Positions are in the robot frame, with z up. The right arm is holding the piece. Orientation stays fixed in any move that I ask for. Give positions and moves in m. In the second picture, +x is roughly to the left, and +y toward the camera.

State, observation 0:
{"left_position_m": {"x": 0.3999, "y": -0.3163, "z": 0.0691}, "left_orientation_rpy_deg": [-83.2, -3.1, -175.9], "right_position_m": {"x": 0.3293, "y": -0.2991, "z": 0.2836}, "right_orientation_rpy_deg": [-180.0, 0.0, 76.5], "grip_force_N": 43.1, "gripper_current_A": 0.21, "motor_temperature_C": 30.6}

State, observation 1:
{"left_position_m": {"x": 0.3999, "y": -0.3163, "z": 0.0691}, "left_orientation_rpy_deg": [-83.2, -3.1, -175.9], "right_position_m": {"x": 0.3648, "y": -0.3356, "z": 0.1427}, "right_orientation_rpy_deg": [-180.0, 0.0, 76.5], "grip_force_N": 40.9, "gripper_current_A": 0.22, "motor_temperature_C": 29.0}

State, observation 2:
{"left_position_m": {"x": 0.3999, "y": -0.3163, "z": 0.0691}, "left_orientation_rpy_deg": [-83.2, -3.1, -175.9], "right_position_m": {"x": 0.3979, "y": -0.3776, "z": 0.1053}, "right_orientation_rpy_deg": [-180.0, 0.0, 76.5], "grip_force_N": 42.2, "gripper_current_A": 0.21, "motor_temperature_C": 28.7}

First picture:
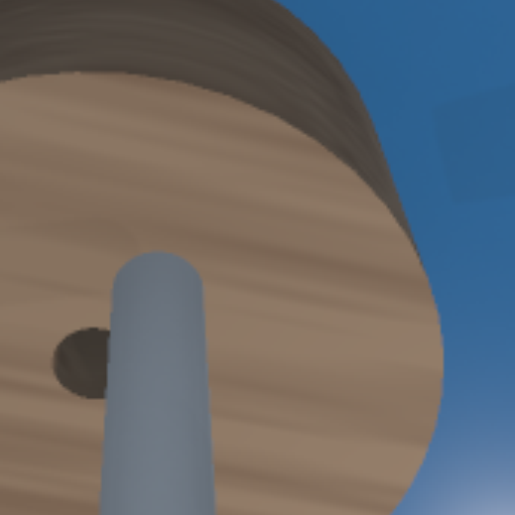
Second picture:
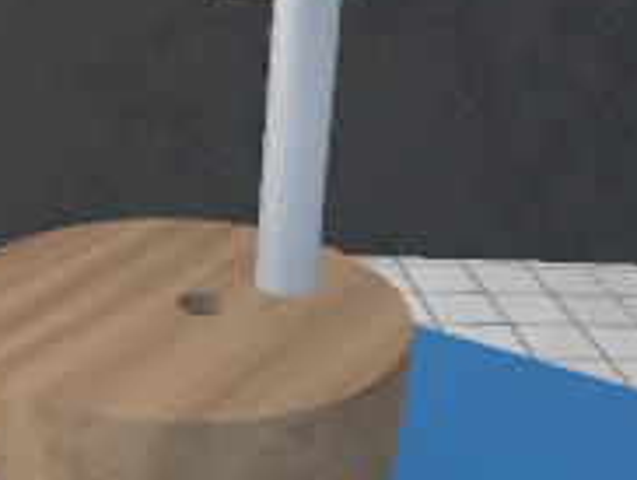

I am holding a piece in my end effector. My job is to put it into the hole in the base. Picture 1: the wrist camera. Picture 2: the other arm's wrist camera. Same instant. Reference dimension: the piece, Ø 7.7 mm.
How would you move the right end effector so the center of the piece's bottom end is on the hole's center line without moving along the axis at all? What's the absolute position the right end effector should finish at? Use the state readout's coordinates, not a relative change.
{"x": 0.4085, "y": -0.3863, "z": 0.1053}
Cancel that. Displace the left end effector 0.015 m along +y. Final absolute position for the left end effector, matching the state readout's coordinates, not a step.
{"x": 0.3999, "y": -0.3013, "z": 0.0691}
